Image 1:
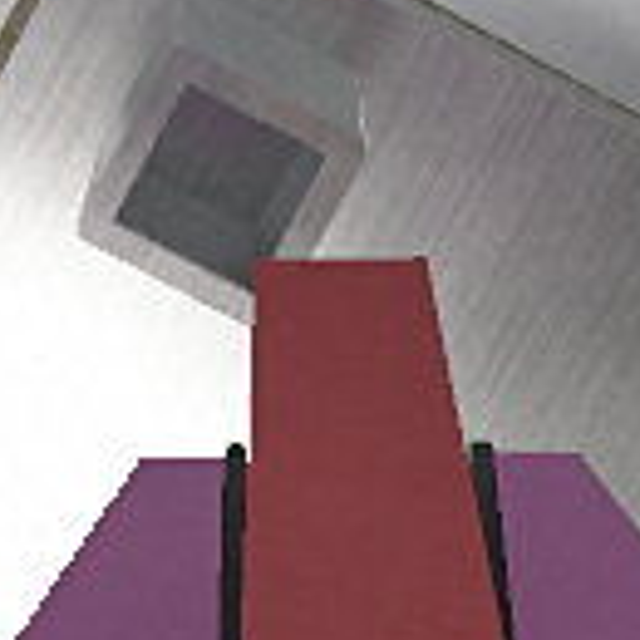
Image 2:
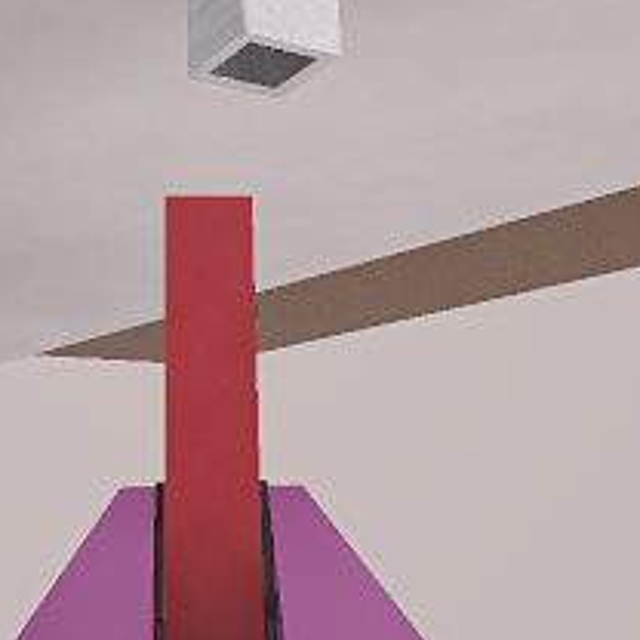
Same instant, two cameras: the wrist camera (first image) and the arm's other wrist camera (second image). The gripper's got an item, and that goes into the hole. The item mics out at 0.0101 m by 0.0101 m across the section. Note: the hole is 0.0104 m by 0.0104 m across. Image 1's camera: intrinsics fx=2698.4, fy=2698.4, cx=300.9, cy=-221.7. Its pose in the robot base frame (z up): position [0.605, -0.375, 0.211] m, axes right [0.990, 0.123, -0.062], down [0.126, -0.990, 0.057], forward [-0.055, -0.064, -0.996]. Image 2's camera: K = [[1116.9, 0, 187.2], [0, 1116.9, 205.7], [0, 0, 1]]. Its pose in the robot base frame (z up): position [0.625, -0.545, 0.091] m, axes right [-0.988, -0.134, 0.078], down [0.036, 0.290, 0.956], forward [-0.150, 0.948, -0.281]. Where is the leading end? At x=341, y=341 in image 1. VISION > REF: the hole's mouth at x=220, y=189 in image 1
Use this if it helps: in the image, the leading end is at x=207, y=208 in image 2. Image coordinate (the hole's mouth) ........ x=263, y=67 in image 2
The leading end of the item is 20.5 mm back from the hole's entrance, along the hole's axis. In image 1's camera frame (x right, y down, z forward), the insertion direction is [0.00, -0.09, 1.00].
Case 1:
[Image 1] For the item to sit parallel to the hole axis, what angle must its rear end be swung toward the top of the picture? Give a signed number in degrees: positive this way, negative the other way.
0
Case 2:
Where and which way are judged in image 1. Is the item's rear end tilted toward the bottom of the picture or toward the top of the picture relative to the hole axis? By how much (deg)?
0°
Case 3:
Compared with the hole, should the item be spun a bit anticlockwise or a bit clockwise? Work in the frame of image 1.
clockwise
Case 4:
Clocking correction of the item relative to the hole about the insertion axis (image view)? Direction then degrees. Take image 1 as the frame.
CW 29 deg
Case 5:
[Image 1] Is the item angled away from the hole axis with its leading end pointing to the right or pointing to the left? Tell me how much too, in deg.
0°
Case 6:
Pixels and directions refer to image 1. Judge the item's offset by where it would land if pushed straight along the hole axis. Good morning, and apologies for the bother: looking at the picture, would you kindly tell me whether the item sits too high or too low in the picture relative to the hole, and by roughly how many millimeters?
Too low, by 4.1 mm
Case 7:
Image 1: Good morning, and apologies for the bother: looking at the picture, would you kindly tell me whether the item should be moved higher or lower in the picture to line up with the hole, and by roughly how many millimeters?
Higher, by 4.1 mm
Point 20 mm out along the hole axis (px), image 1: x=211, y=271
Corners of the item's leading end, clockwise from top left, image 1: x=254, y=258, x=426, y=256, x=427, y=423, x=256, y=425
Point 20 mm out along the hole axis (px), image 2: x=268, y=215
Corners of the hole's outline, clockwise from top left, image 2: x=208, y=74, x=250, y=42, x=319, y=59, x=274, y=90
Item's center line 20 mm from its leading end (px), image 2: x=209, y=375
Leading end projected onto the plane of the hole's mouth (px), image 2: x=204, y=53
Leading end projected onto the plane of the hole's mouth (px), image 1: x=336, y=249
